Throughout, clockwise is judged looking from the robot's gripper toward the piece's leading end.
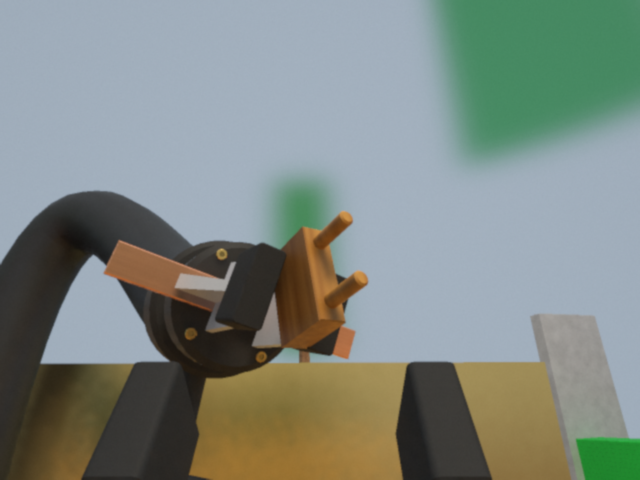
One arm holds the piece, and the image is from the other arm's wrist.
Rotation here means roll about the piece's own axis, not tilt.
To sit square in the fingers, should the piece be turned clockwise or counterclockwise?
Counterclockwise
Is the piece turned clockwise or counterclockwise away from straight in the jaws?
Clockwise
